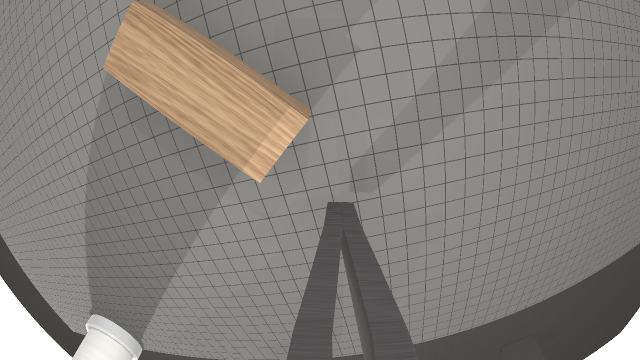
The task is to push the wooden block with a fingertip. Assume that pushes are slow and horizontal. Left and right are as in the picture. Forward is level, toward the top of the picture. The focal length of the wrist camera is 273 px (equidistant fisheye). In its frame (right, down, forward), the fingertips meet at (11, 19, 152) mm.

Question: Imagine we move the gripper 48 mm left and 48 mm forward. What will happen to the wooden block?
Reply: It slides along with almost no turn.

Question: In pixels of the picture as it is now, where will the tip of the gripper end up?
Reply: (247, 129)

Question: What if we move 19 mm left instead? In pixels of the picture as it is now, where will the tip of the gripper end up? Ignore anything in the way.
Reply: (306, 213)

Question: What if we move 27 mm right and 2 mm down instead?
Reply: (386, 211)

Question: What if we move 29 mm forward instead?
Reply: (341, 164)

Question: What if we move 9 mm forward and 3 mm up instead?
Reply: (340, 201)
